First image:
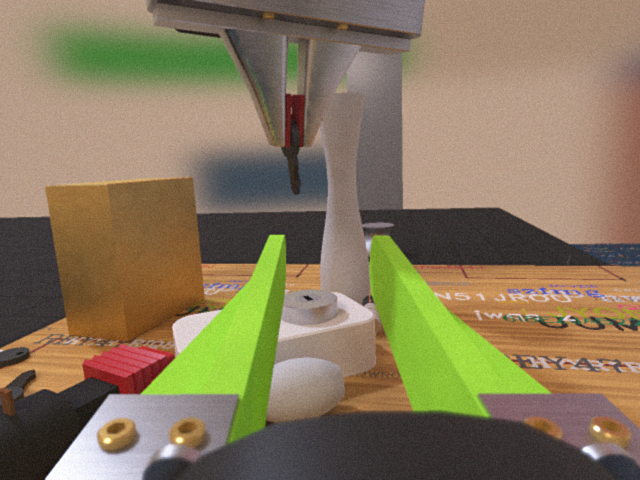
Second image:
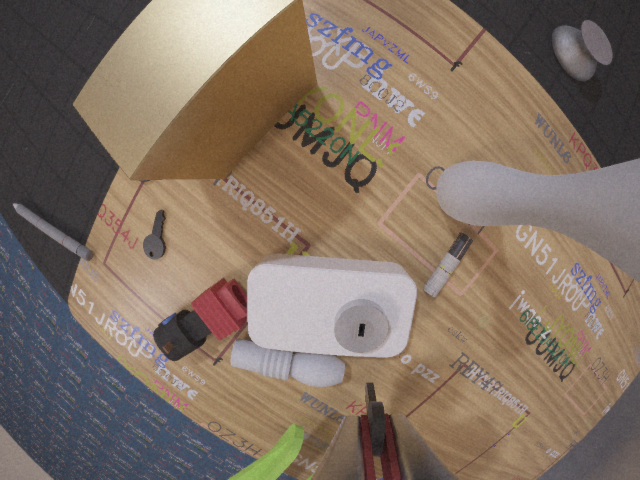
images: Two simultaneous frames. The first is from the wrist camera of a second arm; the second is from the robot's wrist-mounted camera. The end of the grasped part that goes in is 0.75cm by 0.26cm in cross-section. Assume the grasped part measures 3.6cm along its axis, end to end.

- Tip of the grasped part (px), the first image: (297, 194)
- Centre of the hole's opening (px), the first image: (308, 298)
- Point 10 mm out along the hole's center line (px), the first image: (307, 279)
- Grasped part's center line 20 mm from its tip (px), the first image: (291, 153)
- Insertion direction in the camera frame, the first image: [0.04, 0.98, 0.18]
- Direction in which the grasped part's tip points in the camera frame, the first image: [0.14, 0.99, 0.07]
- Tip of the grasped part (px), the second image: (368, 386)
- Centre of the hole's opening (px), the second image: (361, 330)
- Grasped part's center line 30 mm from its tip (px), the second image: (375, 434)
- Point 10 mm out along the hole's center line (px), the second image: (363, 339)
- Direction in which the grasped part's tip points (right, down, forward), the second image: [0.08, -0.05, 1.00]
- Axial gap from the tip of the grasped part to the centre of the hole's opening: 53.3 mm
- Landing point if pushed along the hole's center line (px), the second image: (358, 325)
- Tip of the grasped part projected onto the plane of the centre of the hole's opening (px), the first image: (302, 297)

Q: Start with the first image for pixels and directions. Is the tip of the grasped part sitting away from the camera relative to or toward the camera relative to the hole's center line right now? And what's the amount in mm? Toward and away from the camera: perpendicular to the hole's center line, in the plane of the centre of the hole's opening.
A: Away, 1.8 mm

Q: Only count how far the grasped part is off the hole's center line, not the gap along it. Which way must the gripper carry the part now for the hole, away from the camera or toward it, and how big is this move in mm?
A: Toward the camera, 1.8 mm.

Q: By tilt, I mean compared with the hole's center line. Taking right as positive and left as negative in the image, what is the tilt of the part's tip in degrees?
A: 5°

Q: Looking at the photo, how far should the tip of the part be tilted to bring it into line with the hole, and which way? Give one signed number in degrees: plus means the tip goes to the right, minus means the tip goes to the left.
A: -5°

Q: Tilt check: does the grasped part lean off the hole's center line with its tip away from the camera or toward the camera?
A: Toward

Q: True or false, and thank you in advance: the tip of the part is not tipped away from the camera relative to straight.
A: True

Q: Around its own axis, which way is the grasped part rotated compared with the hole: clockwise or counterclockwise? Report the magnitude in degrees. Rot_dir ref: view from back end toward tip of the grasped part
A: Counterclockwise, 2 deg

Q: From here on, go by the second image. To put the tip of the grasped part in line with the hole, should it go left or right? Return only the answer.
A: Right

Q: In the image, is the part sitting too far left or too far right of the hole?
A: Left
